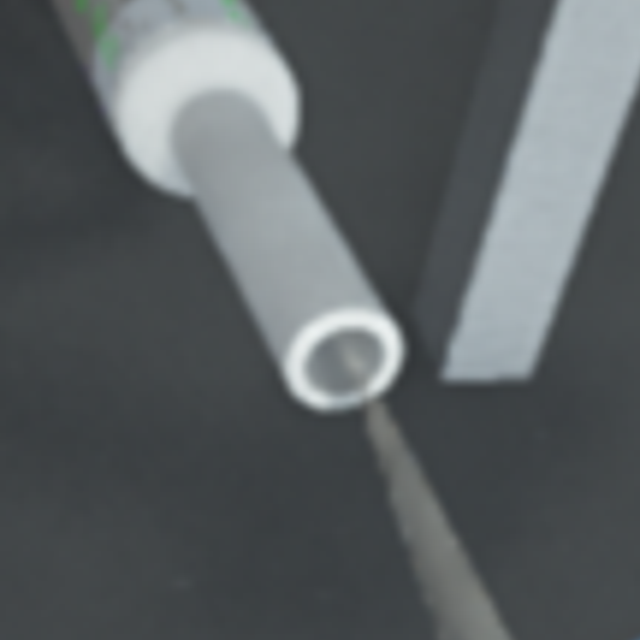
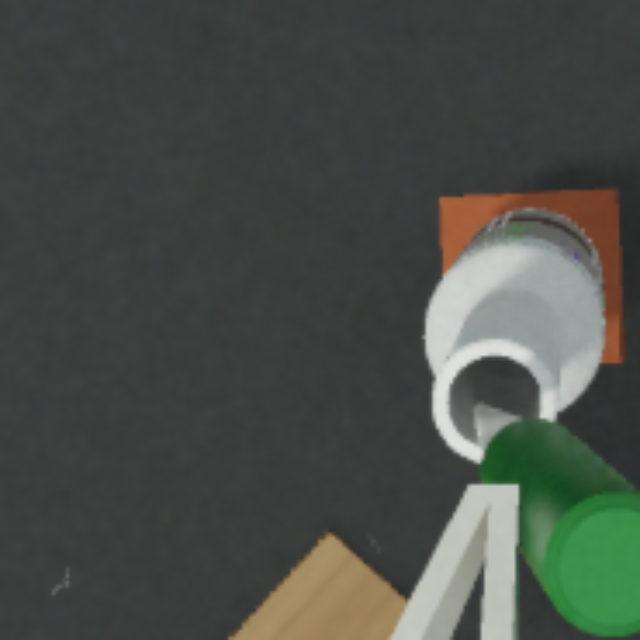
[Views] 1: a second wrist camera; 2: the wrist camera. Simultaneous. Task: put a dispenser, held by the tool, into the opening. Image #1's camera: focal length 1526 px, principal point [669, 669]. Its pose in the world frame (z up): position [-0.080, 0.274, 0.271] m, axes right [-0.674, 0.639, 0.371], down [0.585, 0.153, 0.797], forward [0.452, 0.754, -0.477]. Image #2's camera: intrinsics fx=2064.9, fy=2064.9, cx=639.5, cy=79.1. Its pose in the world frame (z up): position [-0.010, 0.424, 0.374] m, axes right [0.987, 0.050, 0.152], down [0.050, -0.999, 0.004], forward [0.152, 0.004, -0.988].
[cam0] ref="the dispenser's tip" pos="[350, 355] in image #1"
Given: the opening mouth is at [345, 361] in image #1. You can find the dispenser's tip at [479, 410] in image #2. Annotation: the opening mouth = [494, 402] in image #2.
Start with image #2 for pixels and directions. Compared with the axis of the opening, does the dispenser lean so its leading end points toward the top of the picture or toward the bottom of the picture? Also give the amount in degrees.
Down, 3.8°

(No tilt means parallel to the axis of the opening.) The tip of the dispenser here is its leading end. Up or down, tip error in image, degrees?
Down 3.8°

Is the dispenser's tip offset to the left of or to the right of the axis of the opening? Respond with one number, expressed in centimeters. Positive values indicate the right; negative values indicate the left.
-0.2

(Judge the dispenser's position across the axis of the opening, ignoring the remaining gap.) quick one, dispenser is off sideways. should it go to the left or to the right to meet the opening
to the right

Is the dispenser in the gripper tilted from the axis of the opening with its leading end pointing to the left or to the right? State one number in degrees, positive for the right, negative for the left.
-8.2

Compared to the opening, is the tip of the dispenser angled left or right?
Left.

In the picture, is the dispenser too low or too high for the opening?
It's too low in the picture.
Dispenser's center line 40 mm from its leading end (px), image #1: [461, 611]
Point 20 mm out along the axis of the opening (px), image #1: [401, 463]
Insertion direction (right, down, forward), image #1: [-0.45, -0.71, 0.54]
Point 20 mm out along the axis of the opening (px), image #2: [485, 433]
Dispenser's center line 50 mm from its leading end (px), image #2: [528, 465]
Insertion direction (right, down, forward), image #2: [-0.02, -0.01, 1.00]
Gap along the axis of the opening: 0.1 cm
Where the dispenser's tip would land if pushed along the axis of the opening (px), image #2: [480, 408]
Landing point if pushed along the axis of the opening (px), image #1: [346, 349]

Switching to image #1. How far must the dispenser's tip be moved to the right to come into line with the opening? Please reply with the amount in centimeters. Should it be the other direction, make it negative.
-0.1

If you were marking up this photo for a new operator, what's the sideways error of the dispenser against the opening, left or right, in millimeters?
Right, 1 mm
